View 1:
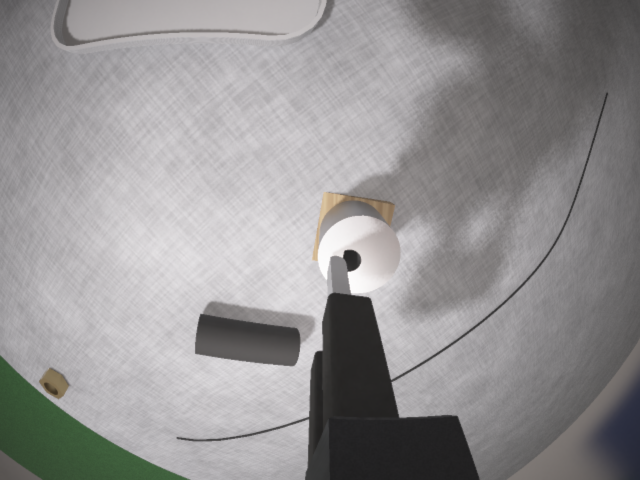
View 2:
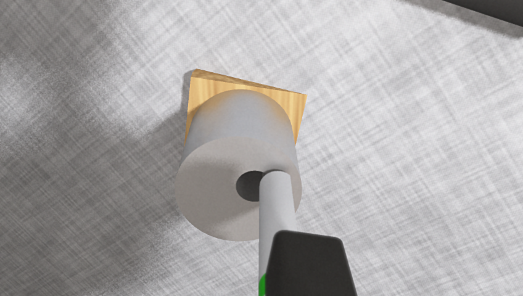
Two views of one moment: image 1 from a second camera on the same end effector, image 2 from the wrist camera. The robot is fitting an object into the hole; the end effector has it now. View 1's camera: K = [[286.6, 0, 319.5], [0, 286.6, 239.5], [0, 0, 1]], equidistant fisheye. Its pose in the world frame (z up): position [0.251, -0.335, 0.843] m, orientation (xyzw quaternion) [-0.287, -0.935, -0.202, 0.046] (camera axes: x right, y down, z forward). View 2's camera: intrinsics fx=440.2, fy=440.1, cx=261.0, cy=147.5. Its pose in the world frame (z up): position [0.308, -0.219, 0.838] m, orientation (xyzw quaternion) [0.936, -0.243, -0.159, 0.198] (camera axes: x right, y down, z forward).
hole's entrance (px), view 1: [349, 260]
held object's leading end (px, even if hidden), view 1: [334, 265]
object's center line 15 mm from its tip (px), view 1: [336, 282]
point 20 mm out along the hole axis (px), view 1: [353, 280]
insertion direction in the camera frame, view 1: [0.02, -0.32, 0.95]
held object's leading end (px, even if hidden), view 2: [277, 185]
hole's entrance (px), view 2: [254, 186]
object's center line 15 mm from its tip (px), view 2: [279, 213]
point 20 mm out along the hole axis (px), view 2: [254, 229]
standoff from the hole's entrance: 2 mm
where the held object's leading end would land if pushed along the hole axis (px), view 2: [276, 182]
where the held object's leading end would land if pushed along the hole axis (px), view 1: [334, 263]
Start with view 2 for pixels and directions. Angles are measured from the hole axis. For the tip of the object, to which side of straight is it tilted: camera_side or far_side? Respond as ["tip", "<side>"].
["tip", "far_side"]
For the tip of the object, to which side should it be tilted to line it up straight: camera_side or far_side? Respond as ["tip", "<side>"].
["tip", "camera_side"]
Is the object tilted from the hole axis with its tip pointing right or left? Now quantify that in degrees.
1° right
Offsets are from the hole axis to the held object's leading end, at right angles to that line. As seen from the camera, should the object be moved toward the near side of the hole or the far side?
far
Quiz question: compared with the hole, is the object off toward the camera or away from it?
Toward it
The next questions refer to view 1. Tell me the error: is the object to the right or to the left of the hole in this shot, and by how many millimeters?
To the left, 7 millimeters
